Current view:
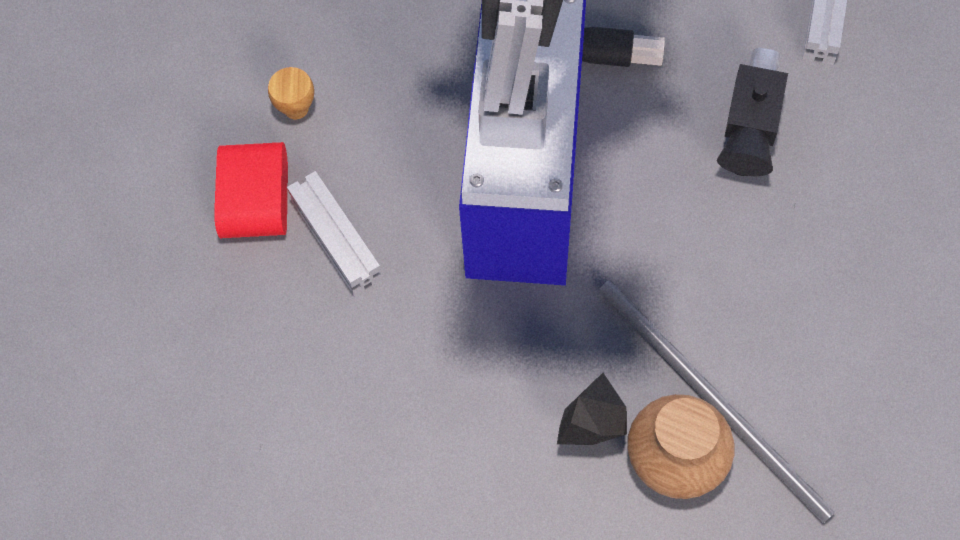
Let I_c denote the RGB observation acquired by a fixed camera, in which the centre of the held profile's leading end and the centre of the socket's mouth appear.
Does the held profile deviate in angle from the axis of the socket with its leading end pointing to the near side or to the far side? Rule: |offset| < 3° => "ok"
ok

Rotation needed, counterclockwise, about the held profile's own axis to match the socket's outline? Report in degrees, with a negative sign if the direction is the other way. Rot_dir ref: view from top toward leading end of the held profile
-2

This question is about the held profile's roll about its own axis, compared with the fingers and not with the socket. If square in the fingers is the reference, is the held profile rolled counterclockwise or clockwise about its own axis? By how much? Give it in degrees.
2° counterclockwise

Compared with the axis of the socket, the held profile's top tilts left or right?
right

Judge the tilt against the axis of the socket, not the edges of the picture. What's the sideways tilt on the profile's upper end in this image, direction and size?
Right, 7°

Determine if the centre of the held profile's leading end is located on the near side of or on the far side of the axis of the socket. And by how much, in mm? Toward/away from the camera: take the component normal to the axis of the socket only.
5.0 mm to the near side

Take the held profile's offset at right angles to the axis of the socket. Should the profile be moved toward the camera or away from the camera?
away from the camera

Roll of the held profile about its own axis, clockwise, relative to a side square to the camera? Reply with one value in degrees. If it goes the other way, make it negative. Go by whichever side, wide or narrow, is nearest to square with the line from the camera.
-6

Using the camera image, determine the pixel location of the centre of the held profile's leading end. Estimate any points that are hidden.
(504, 96)

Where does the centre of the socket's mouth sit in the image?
(513, 89)

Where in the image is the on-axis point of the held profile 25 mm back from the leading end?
(511, 60)

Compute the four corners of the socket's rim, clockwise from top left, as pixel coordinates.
(495, 70), (535, 73), (532, 107), (492, 105)

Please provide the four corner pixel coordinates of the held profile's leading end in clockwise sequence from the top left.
(486, 77), (524, 81), (522, 114), (483, 110)

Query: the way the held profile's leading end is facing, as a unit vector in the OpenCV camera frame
[-0.09, 0.42, 0.91]

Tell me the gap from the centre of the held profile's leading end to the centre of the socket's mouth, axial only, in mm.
3.1

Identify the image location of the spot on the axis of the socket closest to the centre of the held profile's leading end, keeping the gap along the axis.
(513, 84)

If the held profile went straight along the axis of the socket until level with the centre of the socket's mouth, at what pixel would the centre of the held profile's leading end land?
(504, 100)
